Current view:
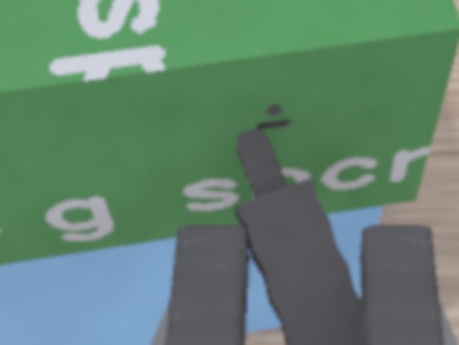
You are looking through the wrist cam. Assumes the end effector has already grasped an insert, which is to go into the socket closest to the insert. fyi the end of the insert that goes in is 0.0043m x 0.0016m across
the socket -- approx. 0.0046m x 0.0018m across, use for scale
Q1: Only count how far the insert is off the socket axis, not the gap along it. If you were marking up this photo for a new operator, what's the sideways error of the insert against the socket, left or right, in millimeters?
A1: Left, 4 mm

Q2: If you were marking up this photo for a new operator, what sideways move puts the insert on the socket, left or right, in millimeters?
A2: Right, 4 mm

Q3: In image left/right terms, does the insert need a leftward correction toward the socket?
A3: No

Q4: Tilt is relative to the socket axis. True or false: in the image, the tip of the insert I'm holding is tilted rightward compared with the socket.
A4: False

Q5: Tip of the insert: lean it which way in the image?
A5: Right

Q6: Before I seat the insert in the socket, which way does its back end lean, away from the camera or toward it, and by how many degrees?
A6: Away from the camera, by 14 degrees.
